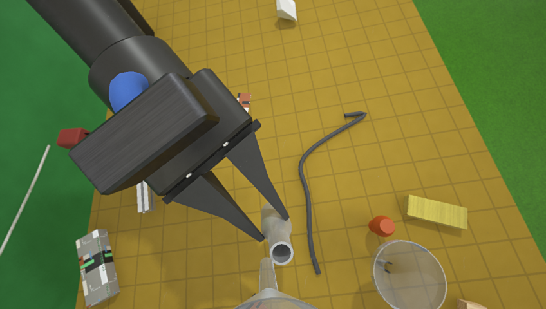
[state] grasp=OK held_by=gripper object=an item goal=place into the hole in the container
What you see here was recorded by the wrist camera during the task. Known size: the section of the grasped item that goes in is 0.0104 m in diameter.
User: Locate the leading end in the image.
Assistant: (266,263)

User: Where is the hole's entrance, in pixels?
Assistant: (281,253)

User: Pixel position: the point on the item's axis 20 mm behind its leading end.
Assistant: (268,285)

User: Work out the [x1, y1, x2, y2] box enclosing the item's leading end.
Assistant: [260, 257, 273, 269]

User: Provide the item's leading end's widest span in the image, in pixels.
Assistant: 13

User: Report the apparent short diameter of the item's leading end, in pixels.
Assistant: 12

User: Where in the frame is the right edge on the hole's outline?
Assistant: (290,251)

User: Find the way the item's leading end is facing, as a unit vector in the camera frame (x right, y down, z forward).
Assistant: [-0.06, -0.10, 0.99]

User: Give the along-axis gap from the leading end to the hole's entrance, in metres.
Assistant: 0.0020

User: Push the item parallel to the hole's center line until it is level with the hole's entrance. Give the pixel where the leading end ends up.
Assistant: (266,261)

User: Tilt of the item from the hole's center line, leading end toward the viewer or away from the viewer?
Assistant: Toward

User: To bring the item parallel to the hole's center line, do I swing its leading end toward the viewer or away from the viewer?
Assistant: Away

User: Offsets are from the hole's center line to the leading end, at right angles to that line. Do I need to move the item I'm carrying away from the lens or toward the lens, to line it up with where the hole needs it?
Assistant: I need to move it toward the lens.

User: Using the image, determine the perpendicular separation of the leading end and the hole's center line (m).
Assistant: 0.0110
